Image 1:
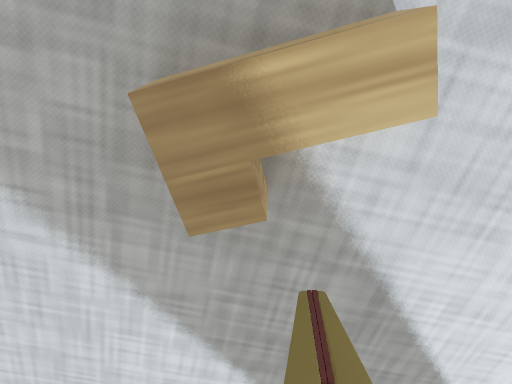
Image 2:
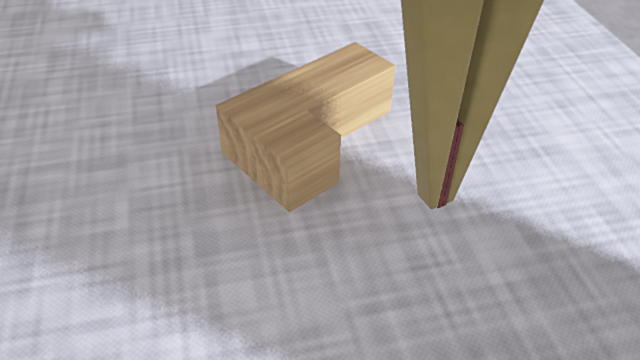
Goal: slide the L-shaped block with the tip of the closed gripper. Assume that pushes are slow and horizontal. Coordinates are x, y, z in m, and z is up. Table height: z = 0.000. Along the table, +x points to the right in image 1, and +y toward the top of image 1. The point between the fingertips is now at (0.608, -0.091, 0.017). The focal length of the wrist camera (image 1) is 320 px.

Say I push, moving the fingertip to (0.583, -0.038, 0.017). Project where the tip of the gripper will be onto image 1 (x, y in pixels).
(239, 164)

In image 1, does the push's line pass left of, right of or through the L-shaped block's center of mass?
Left of it

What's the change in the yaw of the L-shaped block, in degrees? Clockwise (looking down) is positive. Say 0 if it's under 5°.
21

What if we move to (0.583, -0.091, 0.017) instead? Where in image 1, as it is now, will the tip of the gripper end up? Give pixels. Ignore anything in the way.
(242, 295)
